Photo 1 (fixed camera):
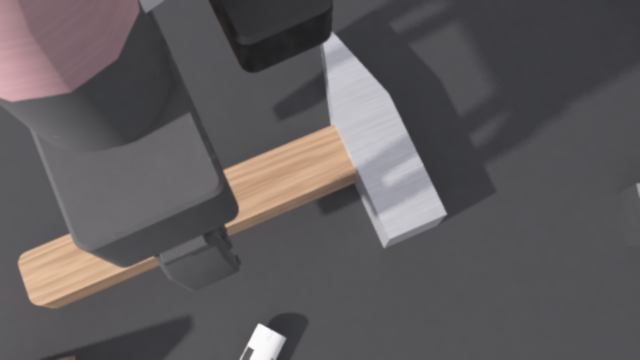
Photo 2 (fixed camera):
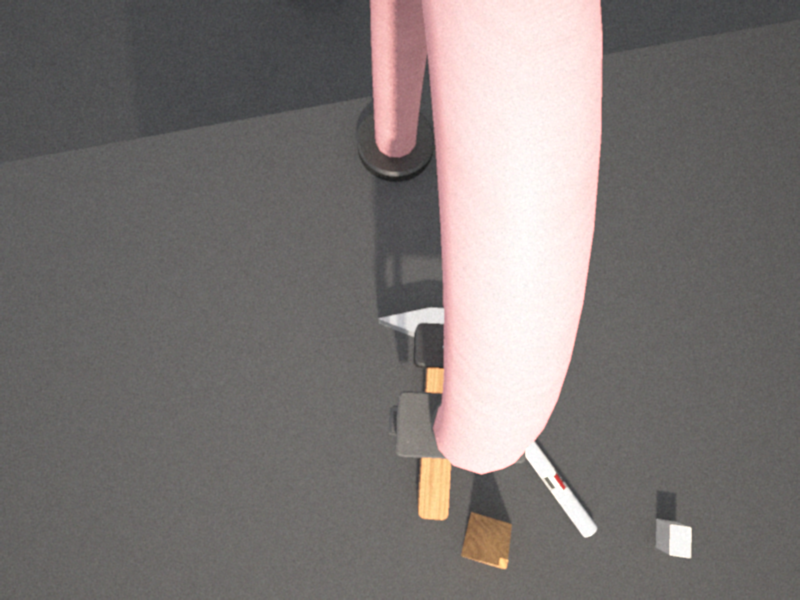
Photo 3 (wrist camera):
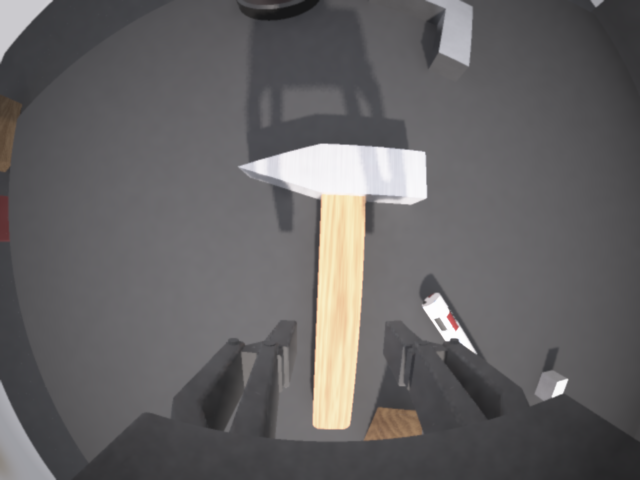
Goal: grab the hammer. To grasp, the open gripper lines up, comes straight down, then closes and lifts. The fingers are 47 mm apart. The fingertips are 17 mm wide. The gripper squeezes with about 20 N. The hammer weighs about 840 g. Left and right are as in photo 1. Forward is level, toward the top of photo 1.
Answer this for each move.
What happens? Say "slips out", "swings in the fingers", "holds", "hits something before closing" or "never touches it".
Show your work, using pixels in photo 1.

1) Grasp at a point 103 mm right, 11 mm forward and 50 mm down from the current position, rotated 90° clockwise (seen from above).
Open fingertips: [355, 212] and [434, 176]
Their height above the table: 10 mm
Way in: clear.
The fingers overlap it by 22 mm from their tips.
Width at the pads: 31 mm
Once gripped, the pads press on it head-on.
Weight: about 840 g
Center of mass: [359, 153], 28 mm horizontally from the middle of where it's gripped
The pads can hold that.
Answer: holds
